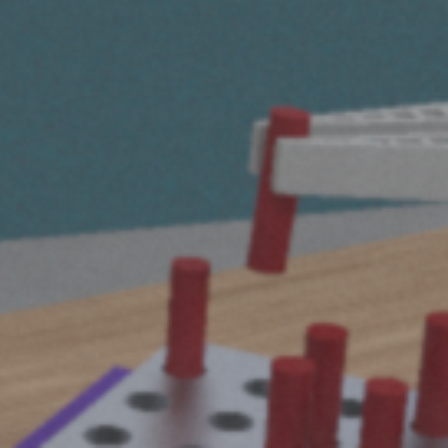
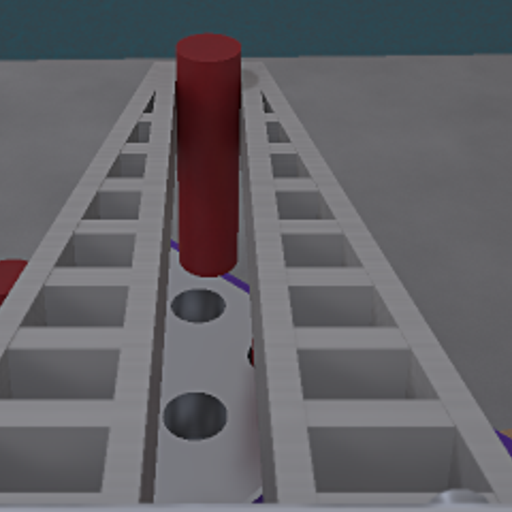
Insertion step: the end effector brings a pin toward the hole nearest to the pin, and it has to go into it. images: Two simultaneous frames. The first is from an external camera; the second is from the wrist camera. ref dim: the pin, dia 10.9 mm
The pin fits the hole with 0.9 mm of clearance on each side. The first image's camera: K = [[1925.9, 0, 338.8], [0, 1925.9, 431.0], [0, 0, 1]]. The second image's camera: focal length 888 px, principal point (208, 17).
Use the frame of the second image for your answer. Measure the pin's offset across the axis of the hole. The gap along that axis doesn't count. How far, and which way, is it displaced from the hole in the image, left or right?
2.6 mm right

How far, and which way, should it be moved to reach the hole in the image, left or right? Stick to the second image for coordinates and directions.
2.6 mm left

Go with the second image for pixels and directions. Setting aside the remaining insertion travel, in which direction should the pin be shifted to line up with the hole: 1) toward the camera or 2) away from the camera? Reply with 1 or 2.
1

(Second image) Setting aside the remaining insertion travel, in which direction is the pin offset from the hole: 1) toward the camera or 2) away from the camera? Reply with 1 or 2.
2

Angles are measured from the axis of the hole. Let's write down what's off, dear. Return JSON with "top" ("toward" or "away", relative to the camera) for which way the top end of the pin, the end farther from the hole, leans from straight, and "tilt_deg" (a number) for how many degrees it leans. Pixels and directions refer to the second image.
{"top": "toward", "tilt_deg": 5}

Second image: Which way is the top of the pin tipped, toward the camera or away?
toward
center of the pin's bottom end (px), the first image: (265, 267)
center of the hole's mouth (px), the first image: (265, 388)
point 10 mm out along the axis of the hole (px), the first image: (267, 355)
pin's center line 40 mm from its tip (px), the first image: (289, 124)
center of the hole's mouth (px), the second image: (195, 415)
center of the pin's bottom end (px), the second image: (208, 257)
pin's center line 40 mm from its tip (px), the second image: (208, 64)
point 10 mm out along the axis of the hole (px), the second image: (194, 373)
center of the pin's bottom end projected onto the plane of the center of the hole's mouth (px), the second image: (208, 410)
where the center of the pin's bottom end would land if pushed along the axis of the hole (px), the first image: (256, 385)

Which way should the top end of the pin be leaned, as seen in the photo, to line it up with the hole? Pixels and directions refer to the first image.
Left

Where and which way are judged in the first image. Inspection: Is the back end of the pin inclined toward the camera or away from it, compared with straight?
The back end is inclined 2° away from the camera.
